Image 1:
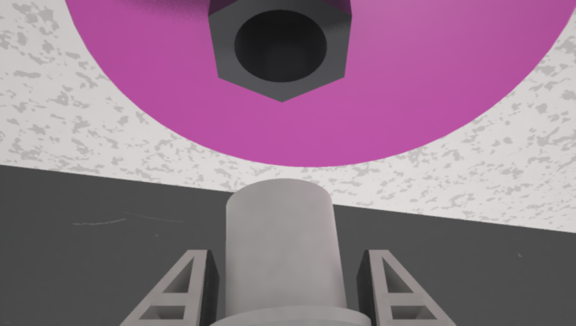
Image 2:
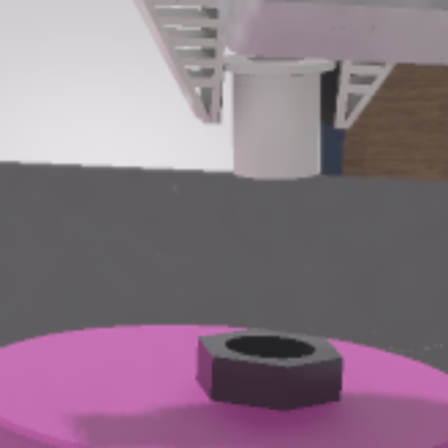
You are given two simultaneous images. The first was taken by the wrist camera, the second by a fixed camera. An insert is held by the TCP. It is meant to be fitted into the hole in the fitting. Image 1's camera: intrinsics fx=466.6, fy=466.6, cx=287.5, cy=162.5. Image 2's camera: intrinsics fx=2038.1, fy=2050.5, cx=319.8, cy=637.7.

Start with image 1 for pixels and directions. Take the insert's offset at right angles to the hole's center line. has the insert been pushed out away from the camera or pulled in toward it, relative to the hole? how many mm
pushed out away from the camera, 4 mm
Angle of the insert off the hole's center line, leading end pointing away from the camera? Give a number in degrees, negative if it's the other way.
-1
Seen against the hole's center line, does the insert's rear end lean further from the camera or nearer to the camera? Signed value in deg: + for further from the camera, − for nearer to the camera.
+1
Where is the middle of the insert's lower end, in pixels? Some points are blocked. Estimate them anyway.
(279, 207)
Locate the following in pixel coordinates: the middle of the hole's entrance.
(280, 49)
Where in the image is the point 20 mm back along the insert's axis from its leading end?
(286, 305)
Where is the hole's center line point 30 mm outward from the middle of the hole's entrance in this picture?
(279, 144)
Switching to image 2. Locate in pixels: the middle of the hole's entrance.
(270, 346)
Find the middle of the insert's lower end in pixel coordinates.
(276, 171)
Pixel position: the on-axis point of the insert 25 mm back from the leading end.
(275, 66)
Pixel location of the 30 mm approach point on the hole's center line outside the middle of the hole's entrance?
(277, 226)
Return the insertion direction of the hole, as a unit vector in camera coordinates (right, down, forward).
[-0.07, 0.92, 0.37]
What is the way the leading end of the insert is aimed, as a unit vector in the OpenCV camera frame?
[0.00, 0.93, 0.37]
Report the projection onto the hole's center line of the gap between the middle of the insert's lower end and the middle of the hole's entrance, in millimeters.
42 mm
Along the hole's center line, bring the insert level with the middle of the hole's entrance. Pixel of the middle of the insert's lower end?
(266, 342)
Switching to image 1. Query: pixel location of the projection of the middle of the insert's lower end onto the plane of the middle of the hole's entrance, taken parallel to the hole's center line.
(281, 62)
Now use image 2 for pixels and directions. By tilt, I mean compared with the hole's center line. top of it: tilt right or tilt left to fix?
right
